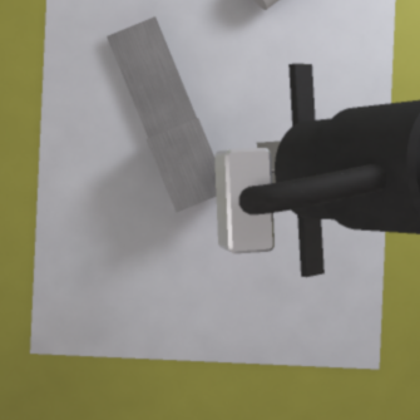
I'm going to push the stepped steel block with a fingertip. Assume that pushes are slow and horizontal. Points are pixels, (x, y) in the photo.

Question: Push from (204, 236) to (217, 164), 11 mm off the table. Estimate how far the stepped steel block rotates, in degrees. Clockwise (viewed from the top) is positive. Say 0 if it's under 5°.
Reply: -17

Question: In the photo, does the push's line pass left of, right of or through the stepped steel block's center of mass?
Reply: Right of it

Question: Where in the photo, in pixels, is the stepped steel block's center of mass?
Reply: (179, 144)

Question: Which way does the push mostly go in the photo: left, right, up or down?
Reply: up
